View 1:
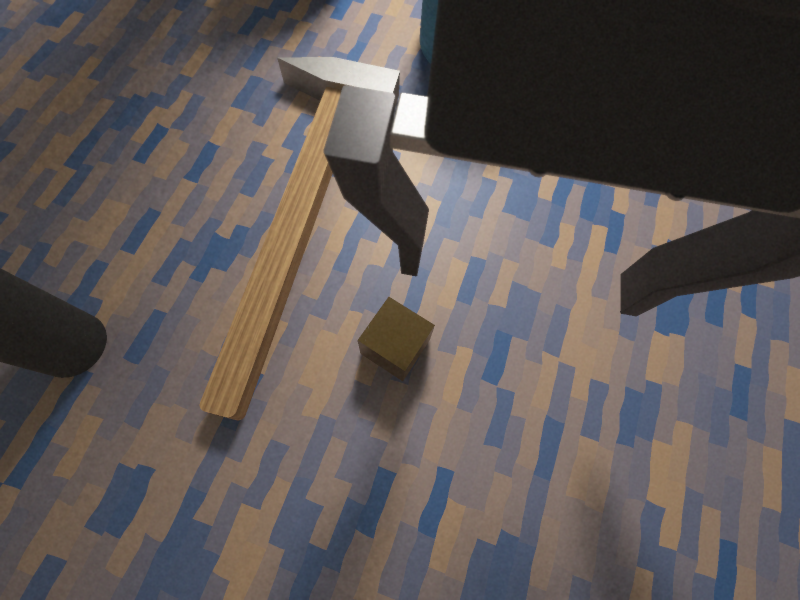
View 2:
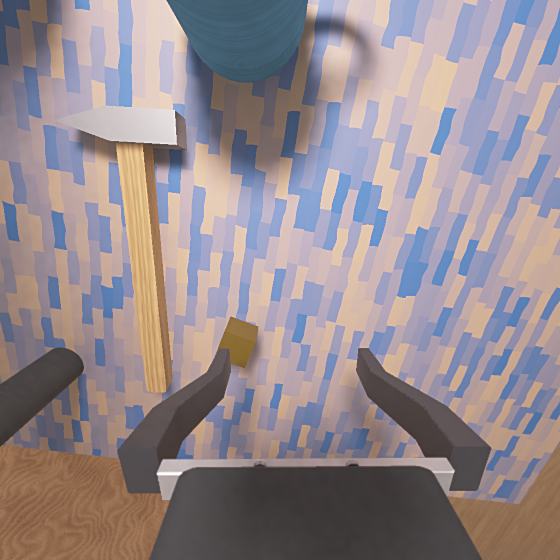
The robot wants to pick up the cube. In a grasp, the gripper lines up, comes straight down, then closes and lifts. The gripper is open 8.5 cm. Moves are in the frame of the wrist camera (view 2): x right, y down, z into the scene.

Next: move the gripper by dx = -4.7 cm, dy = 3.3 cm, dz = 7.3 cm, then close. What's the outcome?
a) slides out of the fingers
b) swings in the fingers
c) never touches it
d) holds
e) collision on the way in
c
